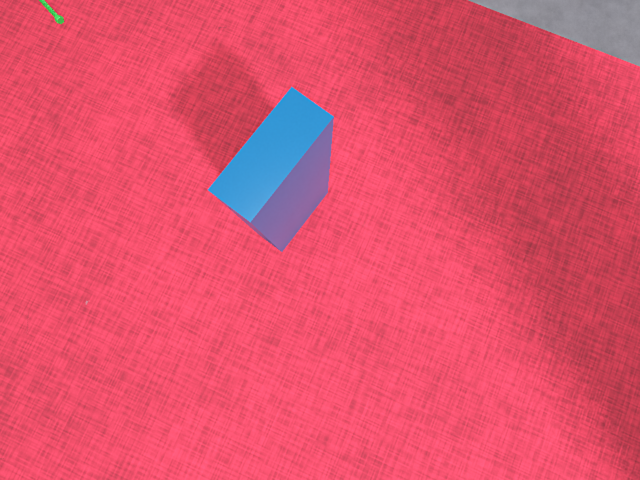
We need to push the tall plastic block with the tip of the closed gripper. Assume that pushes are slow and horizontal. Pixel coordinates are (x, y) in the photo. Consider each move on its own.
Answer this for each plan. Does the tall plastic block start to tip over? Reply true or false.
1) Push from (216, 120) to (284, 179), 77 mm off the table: true
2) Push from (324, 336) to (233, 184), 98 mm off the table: true
